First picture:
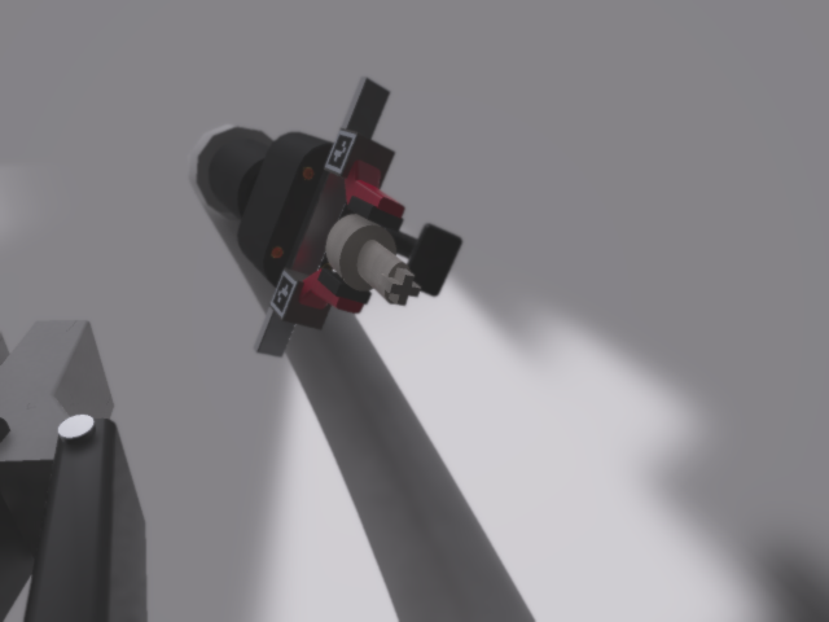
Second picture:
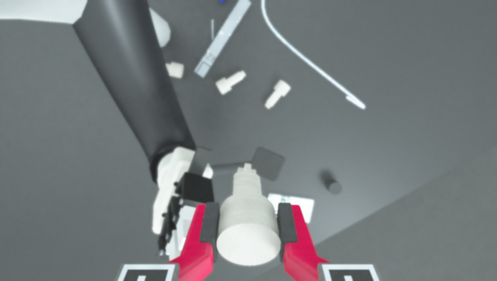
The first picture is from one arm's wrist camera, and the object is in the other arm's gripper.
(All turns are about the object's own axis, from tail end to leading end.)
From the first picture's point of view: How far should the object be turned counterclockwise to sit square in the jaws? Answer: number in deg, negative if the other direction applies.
-10
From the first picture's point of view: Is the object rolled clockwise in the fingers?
No
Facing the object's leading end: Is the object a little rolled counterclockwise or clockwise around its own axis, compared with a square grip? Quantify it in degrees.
Counterclockwise, 10°
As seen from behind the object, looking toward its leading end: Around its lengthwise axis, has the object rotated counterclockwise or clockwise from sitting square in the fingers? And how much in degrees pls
Clockwise, 10°
